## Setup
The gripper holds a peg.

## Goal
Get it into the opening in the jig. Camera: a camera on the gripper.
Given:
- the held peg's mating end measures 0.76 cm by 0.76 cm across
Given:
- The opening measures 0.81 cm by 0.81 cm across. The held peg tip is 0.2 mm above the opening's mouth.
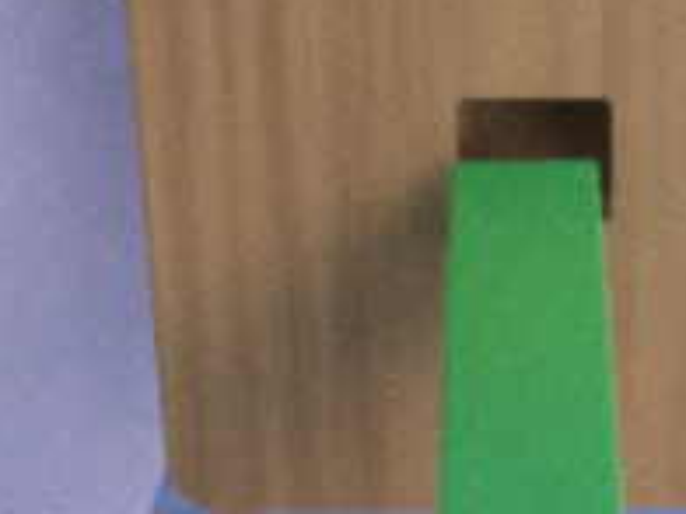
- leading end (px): (524, 219)
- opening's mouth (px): (534, 162)
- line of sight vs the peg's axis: 41 degrees
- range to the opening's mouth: 10.1 cm
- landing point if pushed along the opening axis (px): (524, 216)
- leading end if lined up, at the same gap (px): (534, 165)
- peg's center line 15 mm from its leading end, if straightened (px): (523, 461)

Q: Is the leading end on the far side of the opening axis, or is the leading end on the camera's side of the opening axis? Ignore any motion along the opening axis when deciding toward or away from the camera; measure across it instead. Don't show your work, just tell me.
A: far side

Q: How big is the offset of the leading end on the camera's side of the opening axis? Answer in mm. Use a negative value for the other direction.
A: -3

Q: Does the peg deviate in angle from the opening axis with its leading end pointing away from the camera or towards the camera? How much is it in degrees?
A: away, 1 degree
